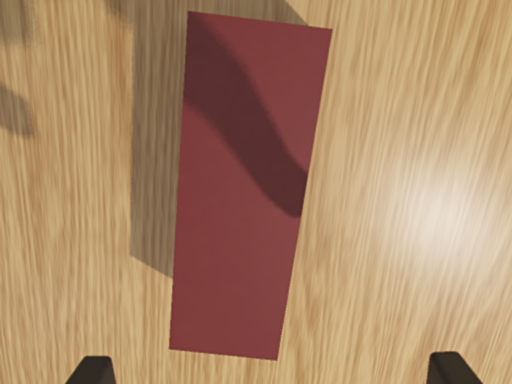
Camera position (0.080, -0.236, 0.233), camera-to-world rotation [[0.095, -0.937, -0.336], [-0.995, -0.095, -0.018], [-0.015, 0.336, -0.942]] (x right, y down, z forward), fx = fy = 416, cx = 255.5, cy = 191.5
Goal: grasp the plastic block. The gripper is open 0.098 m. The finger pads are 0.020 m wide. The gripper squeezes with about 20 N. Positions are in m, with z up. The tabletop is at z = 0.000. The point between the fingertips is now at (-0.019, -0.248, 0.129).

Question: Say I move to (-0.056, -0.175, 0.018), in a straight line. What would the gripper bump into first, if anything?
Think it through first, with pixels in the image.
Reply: Path of the gripper's tip: (269, 378) to (136, 275)
Height above the table: 0.129 m to 0.018 m
After 0.089 m, a finger hits the plastic block at (267, 280).
Answer: The plastic block

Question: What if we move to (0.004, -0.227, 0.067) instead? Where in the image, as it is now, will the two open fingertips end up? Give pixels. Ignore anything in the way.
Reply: (113, 227) and (337, 223)
